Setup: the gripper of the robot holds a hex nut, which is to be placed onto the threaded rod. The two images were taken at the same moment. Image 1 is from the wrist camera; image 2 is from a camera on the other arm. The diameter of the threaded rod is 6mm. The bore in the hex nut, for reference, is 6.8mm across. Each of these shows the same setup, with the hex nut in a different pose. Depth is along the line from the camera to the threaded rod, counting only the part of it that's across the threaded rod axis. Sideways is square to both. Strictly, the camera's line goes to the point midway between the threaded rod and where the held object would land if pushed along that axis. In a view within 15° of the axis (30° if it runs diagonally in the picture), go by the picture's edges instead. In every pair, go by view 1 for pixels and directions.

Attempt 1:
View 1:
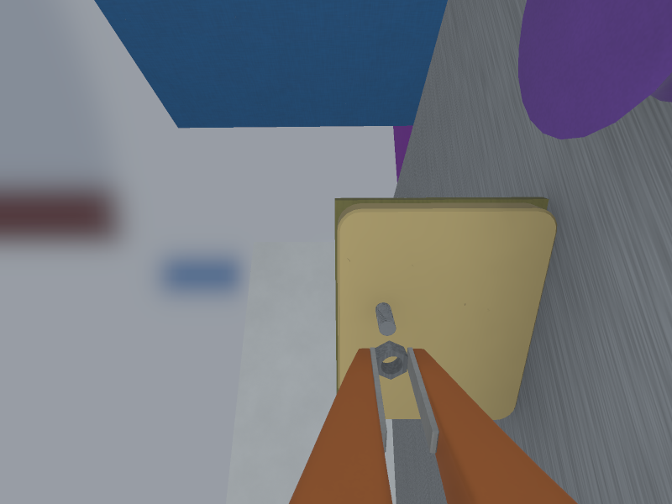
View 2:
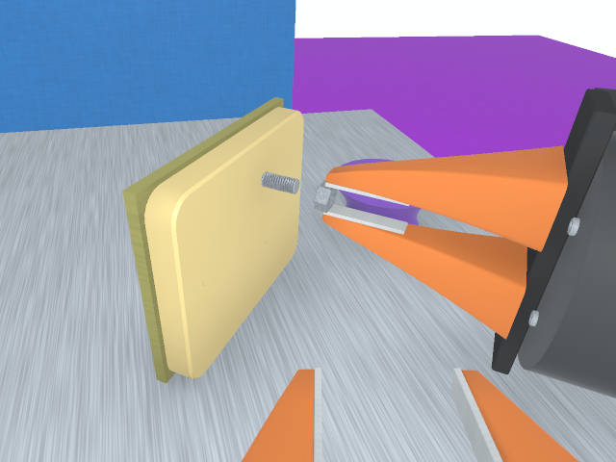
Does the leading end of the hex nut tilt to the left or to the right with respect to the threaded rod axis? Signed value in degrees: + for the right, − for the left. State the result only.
-6

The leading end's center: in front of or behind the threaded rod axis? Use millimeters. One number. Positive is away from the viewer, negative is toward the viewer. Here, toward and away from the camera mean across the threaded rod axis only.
2

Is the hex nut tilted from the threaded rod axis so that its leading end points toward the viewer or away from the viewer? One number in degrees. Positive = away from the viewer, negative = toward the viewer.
-3

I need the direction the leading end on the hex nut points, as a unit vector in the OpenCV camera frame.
[-0.09, -0.38, 0.92]

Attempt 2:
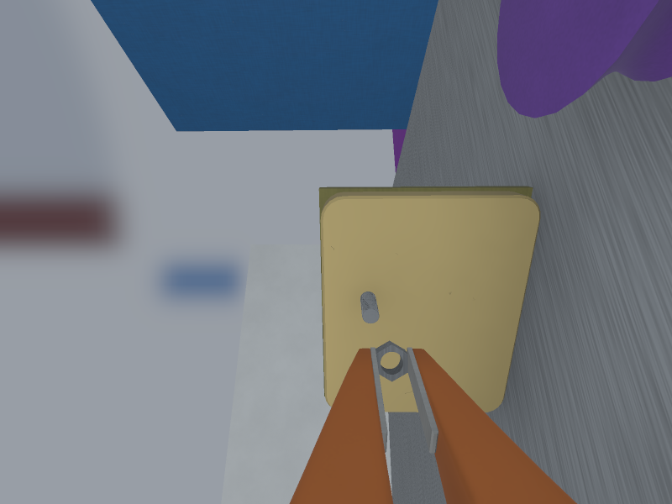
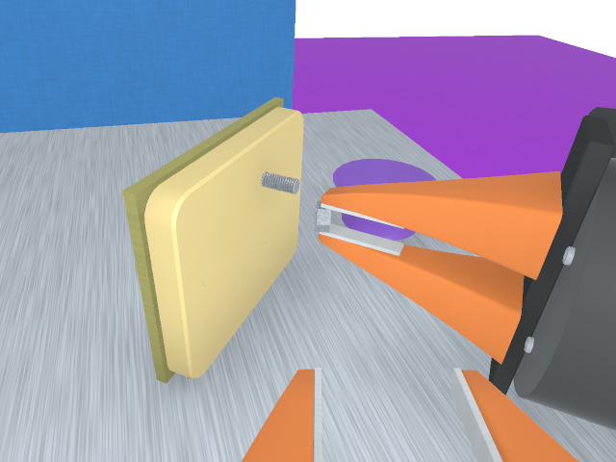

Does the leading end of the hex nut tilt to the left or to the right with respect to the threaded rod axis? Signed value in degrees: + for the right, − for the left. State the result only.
-4

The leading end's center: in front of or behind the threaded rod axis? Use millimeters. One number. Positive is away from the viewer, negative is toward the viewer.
9

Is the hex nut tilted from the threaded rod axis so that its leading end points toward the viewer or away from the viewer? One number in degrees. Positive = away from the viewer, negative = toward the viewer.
20

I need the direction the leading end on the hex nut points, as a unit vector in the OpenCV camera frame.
[0.02, 0.02, 1.00]

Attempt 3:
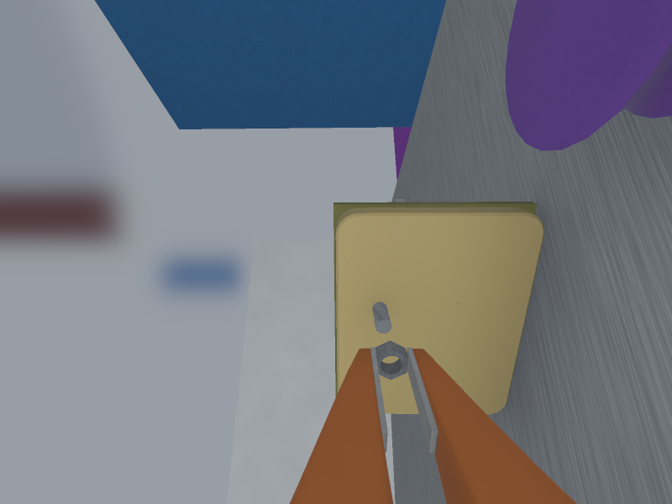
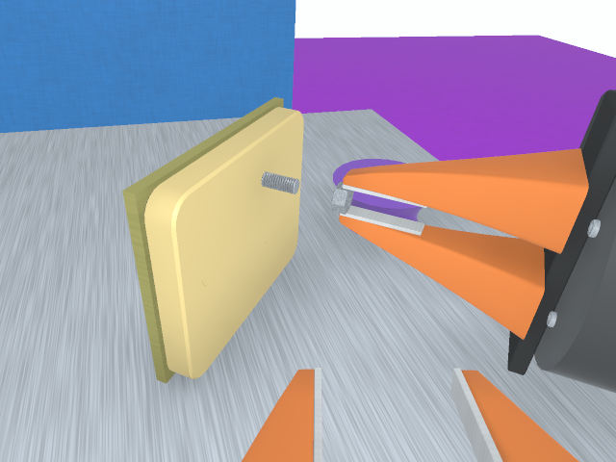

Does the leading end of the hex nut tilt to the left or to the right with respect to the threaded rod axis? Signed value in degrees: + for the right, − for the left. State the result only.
0

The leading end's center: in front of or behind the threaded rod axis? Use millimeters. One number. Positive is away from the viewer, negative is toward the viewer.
0

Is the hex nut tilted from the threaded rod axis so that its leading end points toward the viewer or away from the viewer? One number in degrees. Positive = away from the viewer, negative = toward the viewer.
0

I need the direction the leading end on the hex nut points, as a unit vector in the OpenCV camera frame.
[0.02, -0.35, 0.94]

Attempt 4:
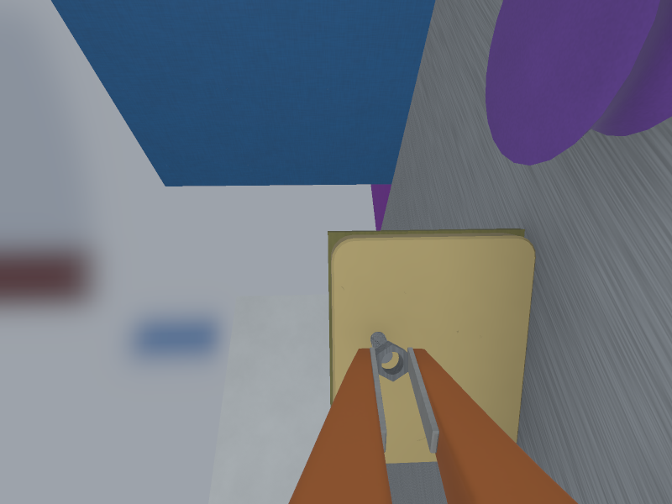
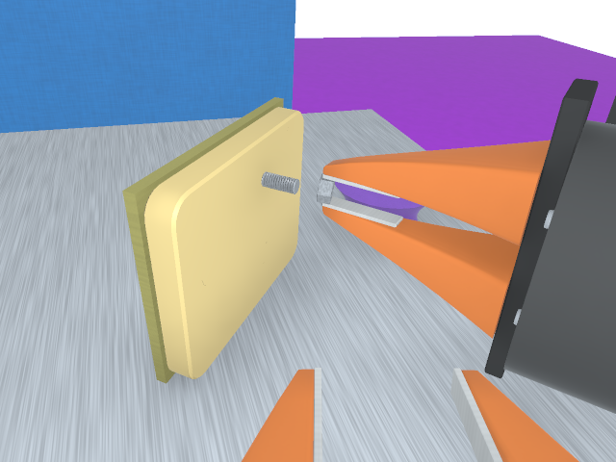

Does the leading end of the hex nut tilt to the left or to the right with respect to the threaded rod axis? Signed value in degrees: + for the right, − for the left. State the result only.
-7

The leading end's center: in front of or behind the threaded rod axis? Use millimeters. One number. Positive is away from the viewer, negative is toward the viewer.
-3

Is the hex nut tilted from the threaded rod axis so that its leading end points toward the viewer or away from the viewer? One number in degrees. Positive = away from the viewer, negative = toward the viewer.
9

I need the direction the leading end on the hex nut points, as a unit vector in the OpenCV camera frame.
[-0.10, 0.02, 1.00]

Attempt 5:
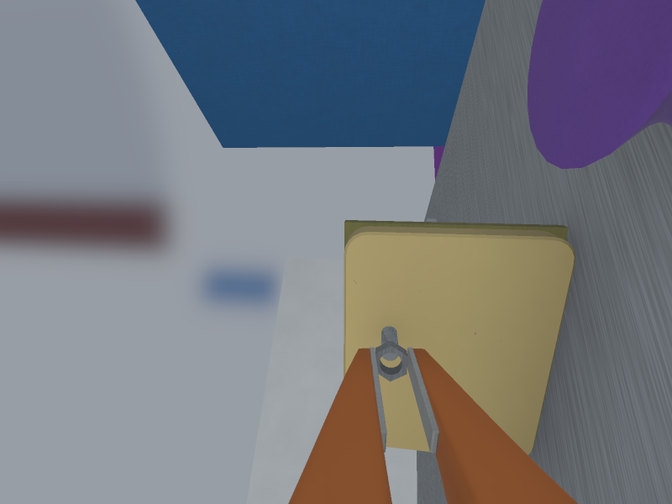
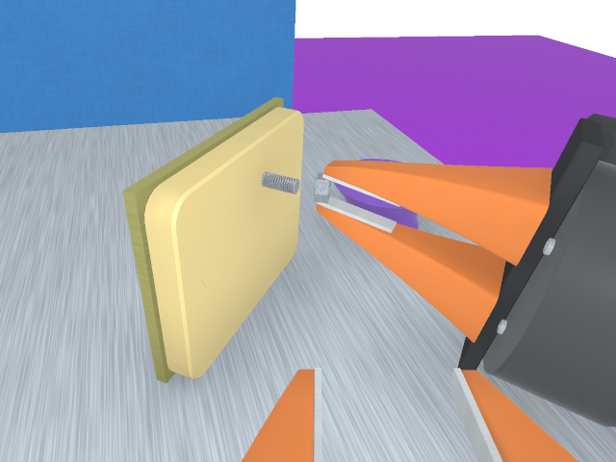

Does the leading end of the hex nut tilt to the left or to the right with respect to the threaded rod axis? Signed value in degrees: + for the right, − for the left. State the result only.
0

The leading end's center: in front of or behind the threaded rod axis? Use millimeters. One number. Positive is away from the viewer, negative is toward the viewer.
-3

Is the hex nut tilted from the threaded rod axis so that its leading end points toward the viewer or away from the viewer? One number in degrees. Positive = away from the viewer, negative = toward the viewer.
13

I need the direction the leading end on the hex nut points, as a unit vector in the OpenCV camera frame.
[0.15, -0.07, 0.99]
